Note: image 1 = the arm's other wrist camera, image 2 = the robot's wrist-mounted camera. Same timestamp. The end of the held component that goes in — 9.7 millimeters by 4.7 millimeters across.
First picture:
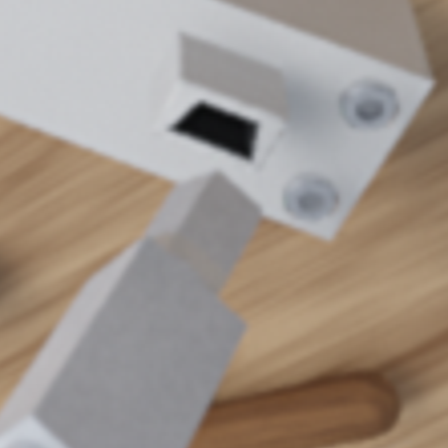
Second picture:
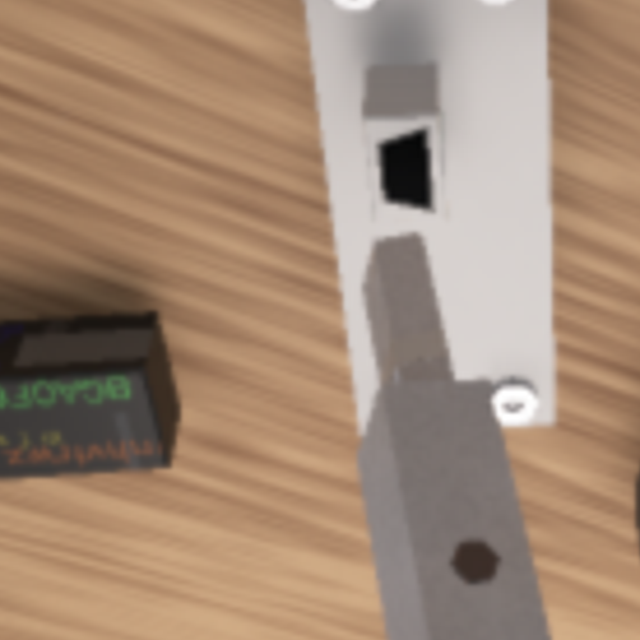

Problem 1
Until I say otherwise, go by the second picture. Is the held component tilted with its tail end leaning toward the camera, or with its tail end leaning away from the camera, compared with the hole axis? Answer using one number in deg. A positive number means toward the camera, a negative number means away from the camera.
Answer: -18

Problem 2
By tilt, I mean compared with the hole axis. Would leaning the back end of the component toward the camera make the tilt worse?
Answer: No

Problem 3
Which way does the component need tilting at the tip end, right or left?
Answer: Right

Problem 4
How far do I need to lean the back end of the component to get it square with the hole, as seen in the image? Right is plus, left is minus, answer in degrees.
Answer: -10°

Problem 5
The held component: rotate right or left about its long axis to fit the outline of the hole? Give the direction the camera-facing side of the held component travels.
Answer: left

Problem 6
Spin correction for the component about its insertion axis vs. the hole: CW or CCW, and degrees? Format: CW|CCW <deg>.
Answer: CCW 14

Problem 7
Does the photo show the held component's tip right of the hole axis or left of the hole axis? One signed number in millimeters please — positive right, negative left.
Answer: -1.6

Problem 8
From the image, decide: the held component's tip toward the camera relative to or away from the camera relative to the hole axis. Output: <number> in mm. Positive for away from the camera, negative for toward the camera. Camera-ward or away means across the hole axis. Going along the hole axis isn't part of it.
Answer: 0.5

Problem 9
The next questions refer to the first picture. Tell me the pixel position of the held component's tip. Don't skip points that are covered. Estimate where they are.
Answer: (228, 197)

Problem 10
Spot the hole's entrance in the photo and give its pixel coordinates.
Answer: (219, 128)

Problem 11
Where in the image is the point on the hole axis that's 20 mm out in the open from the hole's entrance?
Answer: (226, 233)

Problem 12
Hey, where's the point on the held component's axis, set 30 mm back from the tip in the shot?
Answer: (124, 373)

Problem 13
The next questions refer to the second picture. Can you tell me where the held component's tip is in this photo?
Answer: (388, 258)

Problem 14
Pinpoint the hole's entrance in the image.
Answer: (405, 171)

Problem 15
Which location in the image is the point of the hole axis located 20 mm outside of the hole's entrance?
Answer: (405, 278)

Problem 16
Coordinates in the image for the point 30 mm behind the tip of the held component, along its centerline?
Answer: (442, 523)

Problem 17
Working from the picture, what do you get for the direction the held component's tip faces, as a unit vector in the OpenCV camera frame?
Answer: [-0.24, -0.81, 0.54]

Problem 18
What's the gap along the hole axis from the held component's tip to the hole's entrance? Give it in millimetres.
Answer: 15.8 mm

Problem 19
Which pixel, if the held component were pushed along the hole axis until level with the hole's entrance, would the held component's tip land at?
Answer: (390, 175)

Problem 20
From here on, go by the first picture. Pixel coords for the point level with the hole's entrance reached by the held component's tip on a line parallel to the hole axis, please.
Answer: (222, 116)
